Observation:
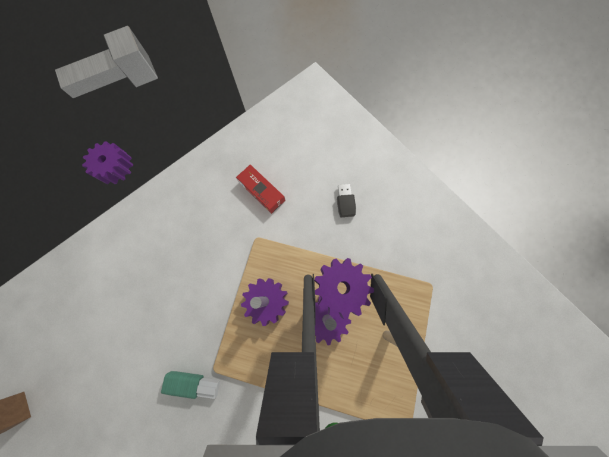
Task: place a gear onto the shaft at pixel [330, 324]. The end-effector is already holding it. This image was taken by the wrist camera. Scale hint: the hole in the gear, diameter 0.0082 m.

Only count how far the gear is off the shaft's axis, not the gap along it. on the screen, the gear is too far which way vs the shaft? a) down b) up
b
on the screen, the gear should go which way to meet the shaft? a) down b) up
a
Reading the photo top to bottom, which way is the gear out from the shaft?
Toward the top
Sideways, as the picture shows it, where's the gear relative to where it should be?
Too far right
